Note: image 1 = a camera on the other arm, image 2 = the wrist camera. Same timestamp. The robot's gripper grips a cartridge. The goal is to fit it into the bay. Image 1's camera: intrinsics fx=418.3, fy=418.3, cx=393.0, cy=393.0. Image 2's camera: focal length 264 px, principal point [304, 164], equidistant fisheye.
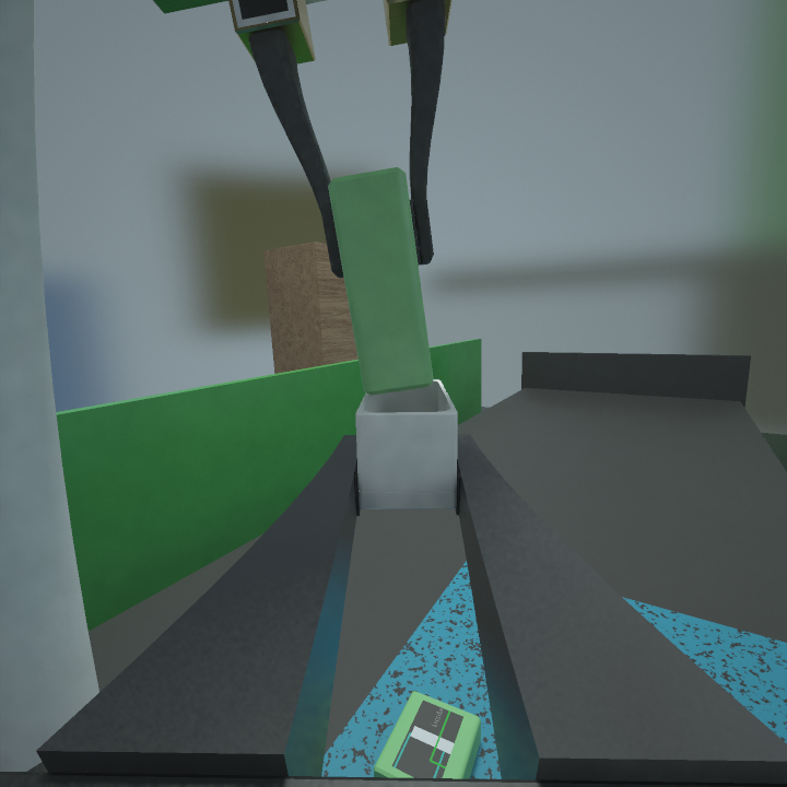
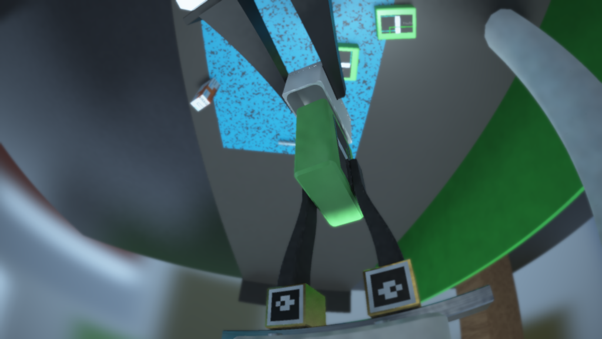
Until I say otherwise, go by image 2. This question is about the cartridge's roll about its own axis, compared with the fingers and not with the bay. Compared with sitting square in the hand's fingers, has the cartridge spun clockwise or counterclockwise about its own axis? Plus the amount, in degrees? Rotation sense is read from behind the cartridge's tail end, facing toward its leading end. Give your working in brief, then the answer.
Across its leading end, its midline runs from [313, 136] to [338, 126]
Square in the fingers, that would run from [313, 136] to [338, 126]
So it's rolled about 0°
Answer: 0°
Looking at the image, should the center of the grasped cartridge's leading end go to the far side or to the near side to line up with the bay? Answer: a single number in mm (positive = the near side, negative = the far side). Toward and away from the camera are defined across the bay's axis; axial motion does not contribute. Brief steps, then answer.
Image 2: leading end at [325, 131], bay at [319, 120]
Image 1: leading end at [399, 375], bay at [406, 393]
Let g be the gap along the axis, d the offset away from image 2's camera, and s the offset to the right in image 2
s ≈ 4.6 mm
In image 2 it looks 6.4 mm out along the axis: 0.64 g + 0.77 d - 0.02 s = 6.4
In image 1 it looks 5.7 mm out along the axis: 0.98 g + 0.17 d + 0.08 s = 5.7
Solving: g = 4.6 mm, d = 4.6 mm
Answer: 4.6
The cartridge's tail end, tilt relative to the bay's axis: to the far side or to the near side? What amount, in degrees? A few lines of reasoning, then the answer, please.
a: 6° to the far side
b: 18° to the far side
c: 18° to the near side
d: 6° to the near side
If it were straight, the cartridge would be seen about 42° from end-on
It's seen about 36° from end-on
Its tail end leans 42 - 36 = 6° to the near side, so its leading end points to the far side
Answer: d
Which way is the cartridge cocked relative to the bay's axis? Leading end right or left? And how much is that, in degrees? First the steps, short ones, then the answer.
Leading end at [325, 131]
50 mm back along its center line: [332, 193]
If it were straight, that would be at [321, 199]
The difference has a component of 9.9 px right
At about 2.05 px/mm, that's 9.9 / 2.05 = 4.8 mm
Its tail end leans asin(4.8 / 50) = 6° that way, so its leading end points left
Answer: Left, 6°
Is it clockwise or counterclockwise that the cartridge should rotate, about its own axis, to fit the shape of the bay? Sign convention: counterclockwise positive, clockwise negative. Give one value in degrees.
0
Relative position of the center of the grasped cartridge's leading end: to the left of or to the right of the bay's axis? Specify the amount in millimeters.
Right, 4.6 mm
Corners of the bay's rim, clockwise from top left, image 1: [374, 381], [437, 380], [452, 411], [360, 412]
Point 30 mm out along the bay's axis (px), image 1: [404, 292]
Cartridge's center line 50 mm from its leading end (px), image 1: [374, 208]
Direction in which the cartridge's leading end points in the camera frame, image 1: [0.15, 0.96, 0.23]
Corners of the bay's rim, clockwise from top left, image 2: [283, 95], [319, 82], [350, 142], [318, 151]
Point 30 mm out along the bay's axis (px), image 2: [316, 155]
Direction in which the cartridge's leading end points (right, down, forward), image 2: [0.00, -0.69, 0.73]
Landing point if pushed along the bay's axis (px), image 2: [326, 126]
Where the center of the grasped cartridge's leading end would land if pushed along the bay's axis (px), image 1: [400, 389]
